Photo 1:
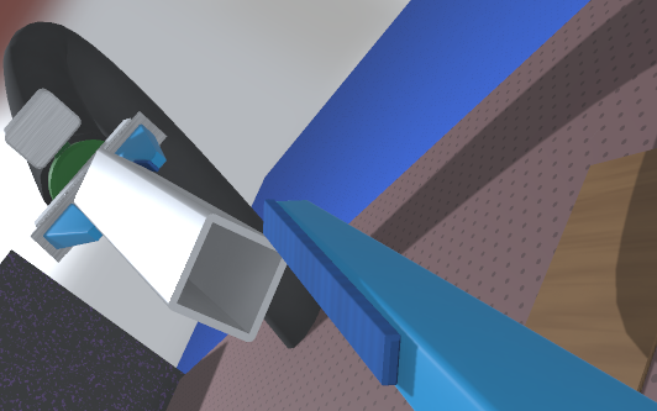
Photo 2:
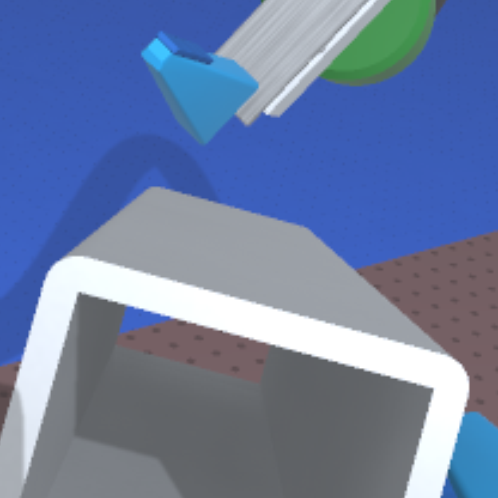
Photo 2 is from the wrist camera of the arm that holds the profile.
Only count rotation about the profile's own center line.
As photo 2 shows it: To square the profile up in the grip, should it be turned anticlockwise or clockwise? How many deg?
anticlockwise, 17.6°
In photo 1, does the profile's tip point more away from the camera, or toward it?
toward
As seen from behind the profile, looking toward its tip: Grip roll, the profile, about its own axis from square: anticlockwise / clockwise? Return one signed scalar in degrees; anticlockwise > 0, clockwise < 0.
-17.6
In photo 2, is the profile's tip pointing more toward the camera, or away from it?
away
